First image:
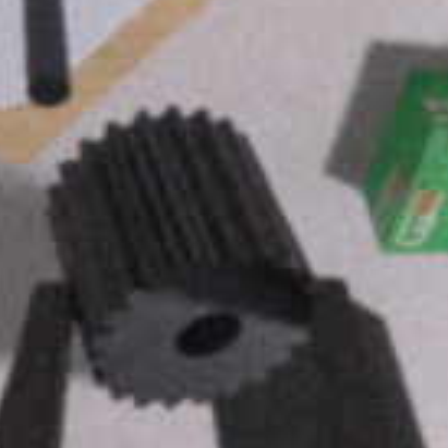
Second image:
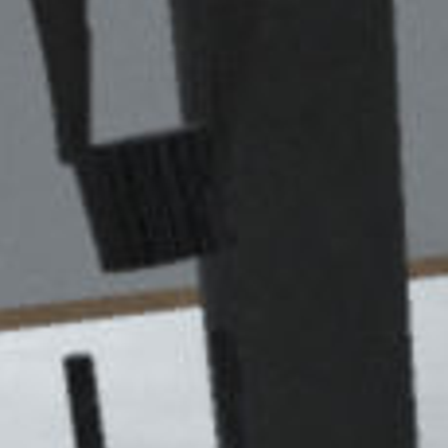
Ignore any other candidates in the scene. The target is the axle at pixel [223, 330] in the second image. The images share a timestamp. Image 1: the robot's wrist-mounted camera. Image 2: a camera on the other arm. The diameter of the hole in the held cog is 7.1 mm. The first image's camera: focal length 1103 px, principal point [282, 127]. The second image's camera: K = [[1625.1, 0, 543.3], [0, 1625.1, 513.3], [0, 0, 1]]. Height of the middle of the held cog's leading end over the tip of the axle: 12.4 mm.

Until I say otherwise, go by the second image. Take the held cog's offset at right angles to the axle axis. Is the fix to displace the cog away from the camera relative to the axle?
No
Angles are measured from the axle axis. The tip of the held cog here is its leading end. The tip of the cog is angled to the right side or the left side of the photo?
It is angled to the right side.
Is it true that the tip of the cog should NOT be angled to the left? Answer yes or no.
no
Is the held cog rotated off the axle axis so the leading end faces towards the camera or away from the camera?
Towards
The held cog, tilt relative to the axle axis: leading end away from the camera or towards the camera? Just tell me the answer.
Towards
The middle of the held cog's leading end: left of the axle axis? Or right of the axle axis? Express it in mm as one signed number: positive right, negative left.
-8
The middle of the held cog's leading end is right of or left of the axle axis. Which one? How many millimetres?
Left, 8 mm
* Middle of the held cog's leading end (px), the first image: [152, 187]
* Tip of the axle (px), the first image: [49, 94]
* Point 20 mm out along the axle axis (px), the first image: [57, 222]
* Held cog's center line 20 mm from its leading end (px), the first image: [204, 324]
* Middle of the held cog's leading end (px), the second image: [169, 256]
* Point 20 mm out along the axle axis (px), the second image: [211, 217]
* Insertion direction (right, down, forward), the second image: [0.04, 0.94, 0.33]
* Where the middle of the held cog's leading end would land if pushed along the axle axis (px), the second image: [177, 324]
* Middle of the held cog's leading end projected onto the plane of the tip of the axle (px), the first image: [141, 113]
